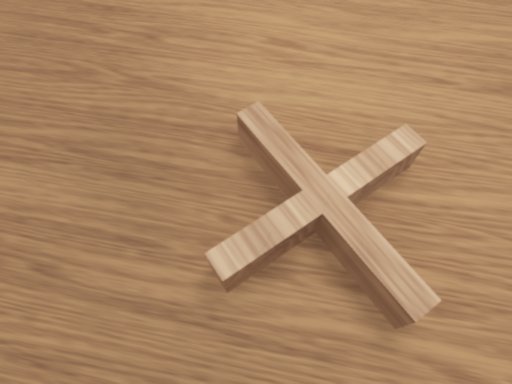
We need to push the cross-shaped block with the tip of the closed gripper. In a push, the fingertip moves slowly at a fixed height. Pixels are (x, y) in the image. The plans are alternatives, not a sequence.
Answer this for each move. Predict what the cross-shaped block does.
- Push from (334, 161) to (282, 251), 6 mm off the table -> It slides, and turns counterclockwise by about 20° (seen from above).
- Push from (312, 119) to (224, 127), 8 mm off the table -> It slides, and turns counterclockwise by about 20° (seen from above).
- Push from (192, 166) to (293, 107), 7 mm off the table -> It slides, and turns clockwise by about 35° (seen from above).
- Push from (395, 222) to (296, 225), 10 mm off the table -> It slides, and turns clockwise by about 25° (seen from above).
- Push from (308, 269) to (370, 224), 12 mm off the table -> It slides, and turns counterclockwise by about 25° (seen from above).
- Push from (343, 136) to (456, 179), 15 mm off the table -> It slides, and turns clockwise by about 30° (seen from above).
